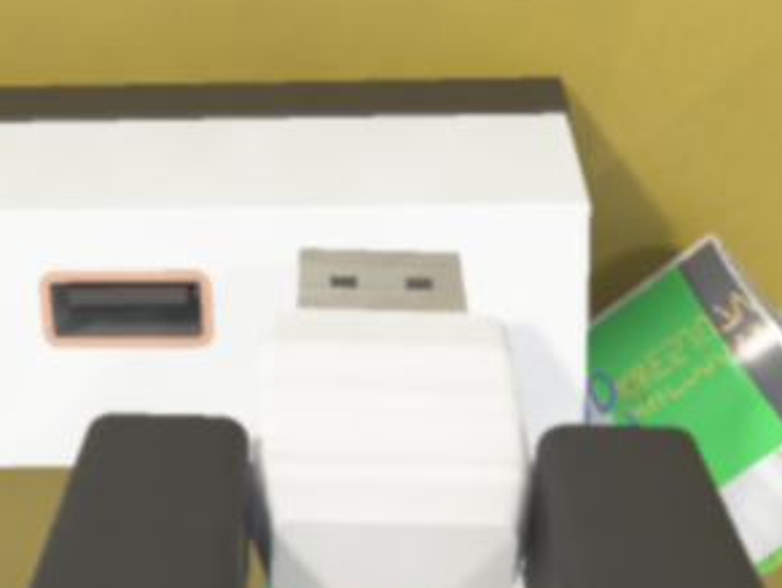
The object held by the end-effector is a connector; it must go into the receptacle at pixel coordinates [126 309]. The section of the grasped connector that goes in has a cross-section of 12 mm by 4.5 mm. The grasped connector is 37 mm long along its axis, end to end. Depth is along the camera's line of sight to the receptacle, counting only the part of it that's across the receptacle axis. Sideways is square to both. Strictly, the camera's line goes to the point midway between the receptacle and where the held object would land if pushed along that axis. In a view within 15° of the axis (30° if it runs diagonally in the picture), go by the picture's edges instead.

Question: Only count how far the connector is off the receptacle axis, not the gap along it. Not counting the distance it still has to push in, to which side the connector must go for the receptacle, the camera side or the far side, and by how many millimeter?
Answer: To the far side, 13 mm.

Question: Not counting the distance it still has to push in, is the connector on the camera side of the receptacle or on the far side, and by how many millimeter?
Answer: On the camera side, 13 mm.

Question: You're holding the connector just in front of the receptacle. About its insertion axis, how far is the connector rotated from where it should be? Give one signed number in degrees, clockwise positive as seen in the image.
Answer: +4°

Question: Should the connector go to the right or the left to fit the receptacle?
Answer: It should go to the left.

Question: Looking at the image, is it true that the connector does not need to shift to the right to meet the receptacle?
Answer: Yes

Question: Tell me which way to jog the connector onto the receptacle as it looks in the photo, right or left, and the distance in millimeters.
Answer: Left, 17 millimeters

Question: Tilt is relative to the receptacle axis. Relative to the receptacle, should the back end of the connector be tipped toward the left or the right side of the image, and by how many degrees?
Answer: Toward the left side, 8 degrees

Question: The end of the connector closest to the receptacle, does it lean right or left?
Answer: It leans left.

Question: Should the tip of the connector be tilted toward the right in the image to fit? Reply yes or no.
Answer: yes

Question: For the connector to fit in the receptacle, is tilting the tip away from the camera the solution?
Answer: Yes

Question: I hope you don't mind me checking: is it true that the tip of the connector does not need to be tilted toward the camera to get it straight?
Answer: Yes

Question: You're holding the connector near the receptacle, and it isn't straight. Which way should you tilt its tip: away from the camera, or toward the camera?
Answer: away
